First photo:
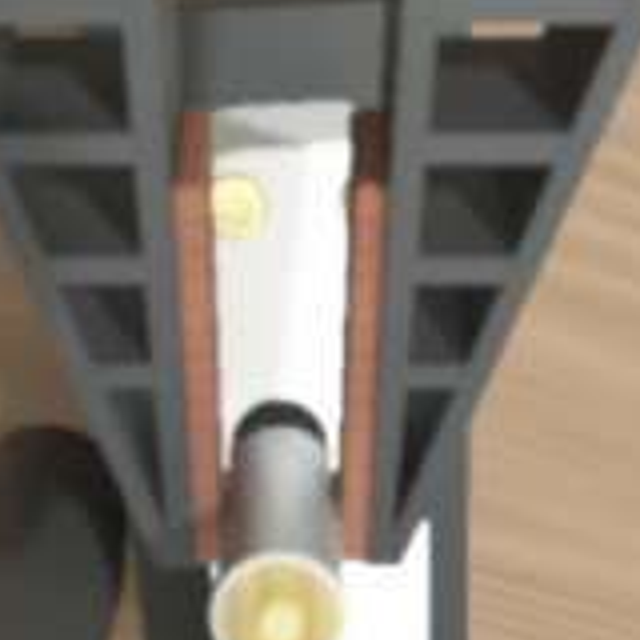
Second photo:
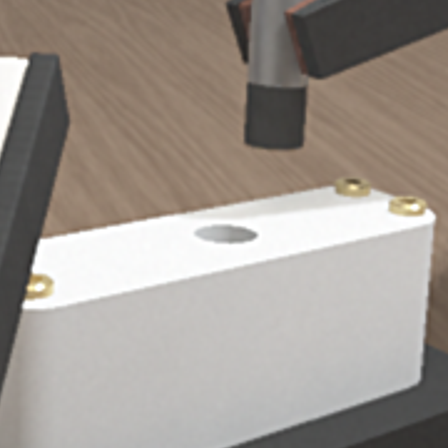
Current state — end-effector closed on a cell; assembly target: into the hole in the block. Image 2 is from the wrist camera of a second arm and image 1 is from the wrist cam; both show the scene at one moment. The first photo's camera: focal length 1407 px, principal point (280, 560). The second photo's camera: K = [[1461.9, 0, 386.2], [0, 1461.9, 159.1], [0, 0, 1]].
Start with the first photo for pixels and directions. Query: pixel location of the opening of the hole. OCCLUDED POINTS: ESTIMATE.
(320, 513)
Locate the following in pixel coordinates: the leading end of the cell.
(280, 444)
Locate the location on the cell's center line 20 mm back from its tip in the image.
(280, 510)
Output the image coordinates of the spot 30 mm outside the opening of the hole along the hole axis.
(349, 635)
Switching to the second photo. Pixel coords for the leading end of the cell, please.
(273, 146)
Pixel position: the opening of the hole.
(226, 234)
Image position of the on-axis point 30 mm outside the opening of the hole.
(235, 57)
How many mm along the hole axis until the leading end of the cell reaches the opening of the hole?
12.4 mm
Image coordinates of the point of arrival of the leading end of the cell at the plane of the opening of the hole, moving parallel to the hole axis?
(269, 214)
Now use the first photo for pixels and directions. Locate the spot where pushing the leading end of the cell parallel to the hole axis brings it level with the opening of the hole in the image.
(272, 405)
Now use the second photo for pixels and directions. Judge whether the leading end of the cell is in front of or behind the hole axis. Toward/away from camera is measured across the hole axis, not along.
behind
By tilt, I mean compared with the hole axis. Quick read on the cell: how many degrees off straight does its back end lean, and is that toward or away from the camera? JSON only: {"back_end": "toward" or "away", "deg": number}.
{"back_end": "away", "deg": 5}
